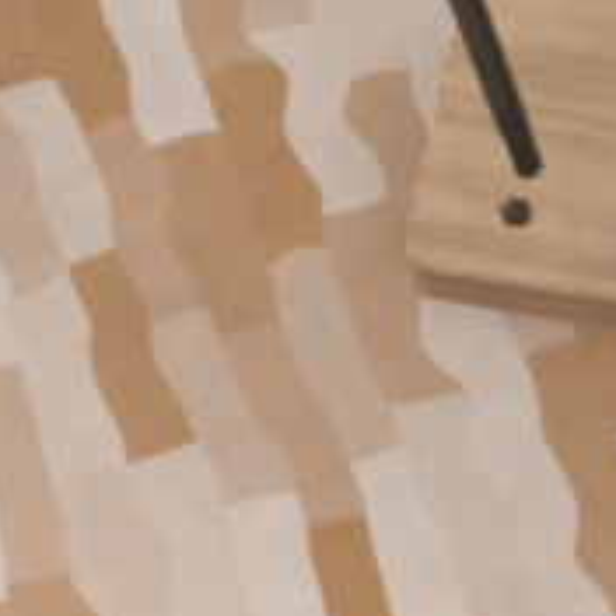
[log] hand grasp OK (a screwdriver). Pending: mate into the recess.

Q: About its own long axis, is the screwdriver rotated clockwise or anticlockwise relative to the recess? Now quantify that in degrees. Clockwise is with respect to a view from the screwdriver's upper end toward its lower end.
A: Can't tell exactly from this view: somewhere between 25° clockwise and 5° anticlockwise. A closer look or another angle would help.

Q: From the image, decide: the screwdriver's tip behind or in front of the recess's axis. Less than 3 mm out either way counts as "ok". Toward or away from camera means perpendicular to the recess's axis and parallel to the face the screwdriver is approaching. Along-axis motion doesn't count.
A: ok

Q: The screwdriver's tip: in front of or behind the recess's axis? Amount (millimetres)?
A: 1.5 mm in front

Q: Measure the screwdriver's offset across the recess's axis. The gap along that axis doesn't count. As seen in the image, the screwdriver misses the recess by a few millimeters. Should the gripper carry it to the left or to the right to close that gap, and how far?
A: To the left, 1.6 mm

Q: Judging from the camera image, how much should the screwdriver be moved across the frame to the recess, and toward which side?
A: 1.6 mm toward the left

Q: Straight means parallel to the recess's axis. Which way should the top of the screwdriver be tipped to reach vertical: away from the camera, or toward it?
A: toward

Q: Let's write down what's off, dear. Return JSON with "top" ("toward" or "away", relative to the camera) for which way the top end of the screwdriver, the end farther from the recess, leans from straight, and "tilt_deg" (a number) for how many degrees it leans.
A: {"top": "away", "tilt_deg": 3}

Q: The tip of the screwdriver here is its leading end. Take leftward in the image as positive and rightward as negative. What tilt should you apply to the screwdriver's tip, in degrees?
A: 11°

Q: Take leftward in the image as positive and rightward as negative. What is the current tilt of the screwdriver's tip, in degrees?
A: -11°

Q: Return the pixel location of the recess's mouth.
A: [517, 212]

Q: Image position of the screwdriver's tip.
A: [529, 166]

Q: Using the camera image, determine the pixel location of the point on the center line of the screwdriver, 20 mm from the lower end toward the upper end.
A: [498, 84]

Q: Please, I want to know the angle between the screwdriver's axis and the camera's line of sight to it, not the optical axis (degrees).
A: 33

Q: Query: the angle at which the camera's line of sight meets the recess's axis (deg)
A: 29

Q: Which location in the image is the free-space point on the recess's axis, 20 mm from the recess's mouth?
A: [516, 137]

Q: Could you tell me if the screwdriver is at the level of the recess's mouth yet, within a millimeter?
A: no

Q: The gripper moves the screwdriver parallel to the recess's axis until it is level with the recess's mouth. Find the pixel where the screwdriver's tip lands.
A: [529, 222]

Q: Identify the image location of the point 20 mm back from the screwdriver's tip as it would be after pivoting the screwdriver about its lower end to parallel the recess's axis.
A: [529, 89]
